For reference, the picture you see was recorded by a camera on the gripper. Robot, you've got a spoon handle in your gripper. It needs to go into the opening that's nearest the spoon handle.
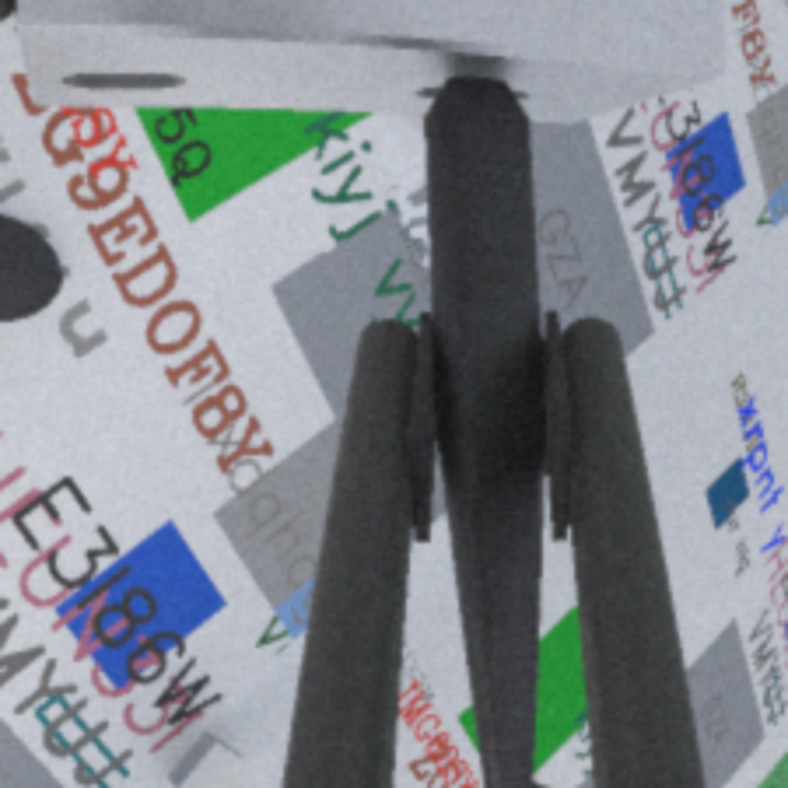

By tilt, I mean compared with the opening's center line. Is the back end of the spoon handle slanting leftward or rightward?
It slants rightward.

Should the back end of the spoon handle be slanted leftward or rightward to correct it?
It should be slanted leftward.

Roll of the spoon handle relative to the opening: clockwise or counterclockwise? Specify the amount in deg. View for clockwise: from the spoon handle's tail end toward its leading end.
0°

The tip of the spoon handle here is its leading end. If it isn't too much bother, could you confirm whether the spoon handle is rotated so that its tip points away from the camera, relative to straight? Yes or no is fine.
Yes

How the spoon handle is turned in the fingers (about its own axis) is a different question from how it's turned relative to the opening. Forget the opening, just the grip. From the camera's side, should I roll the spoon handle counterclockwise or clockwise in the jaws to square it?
counterclockwise

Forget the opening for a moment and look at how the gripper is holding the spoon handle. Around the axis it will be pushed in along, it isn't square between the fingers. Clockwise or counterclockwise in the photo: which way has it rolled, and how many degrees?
clockwise, 23 degrees

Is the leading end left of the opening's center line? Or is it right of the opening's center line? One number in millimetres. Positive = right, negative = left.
0.4

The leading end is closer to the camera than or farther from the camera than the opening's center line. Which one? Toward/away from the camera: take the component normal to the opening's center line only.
Closer

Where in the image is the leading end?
[475, 83]

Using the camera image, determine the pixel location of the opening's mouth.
[472, 94]

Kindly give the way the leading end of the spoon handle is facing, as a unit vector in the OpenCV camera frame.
[-0.05, -0.99, 0.09]

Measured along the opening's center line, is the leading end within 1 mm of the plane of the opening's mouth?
Yes

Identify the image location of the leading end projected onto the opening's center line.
[472, 98]

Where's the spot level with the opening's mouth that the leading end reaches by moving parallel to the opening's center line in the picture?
[475, 78]
